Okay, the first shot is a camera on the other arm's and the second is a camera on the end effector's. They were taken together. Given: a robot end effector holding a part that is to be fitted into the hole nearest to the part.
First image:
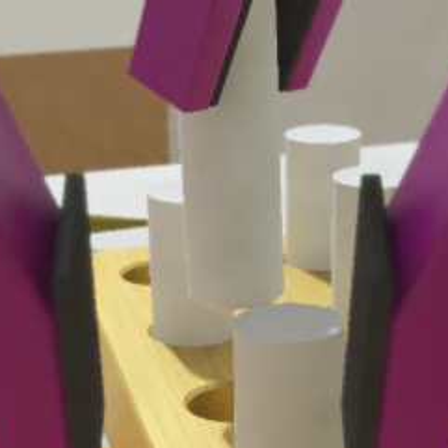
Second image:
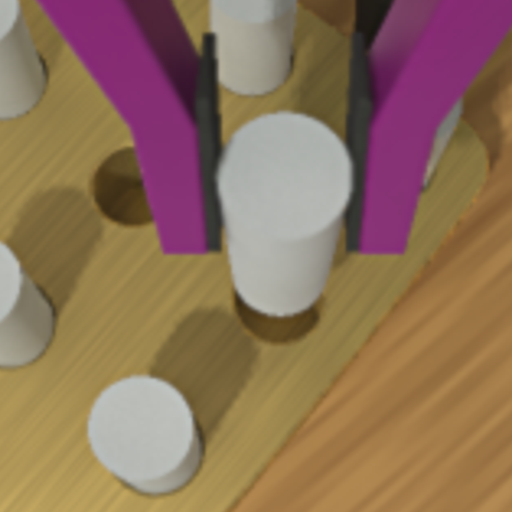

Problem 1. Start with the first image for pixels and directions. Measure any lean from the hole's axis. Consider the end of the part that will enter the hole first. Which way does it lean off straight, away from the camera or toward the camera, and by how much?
Toward the camera, 4°
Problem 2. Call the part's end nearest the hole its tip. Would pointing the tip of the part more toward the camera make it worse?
Yes
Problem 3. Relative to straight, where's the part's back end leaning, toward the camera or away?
It's leaning away from the camera.
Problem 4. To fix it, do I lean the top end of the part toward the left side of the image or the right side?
Right side
